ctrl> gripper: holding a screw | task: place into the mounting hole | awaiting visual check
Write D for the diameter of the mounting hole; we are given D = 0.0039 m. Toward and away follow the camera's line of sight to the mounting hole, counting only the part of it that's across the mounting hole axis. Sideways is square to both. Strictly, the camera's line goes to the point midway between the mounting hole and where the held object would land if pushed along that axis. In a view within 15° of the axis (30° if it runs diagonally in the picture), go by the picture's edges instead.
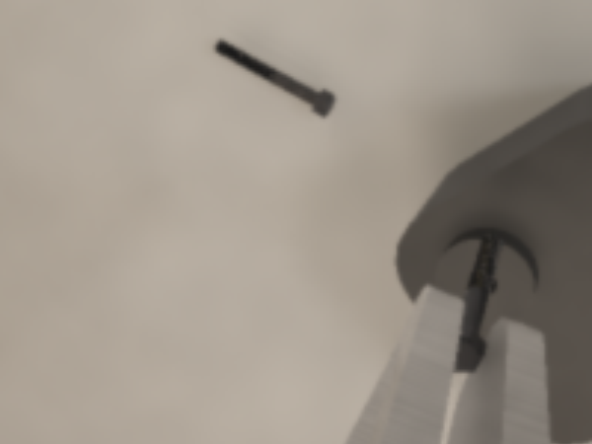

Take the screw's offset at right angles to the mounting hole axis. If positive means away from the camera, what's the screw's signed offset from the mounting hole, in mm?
-10 mm

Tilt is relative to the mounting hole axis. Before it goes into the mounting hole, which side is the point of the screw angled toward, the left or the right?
It's angled toward the left.

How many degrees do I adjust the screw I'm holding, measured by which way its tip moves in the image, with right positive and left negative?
4.2°

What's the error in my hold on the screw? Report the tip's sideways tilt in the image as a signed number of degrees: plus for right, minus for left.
-4.2°
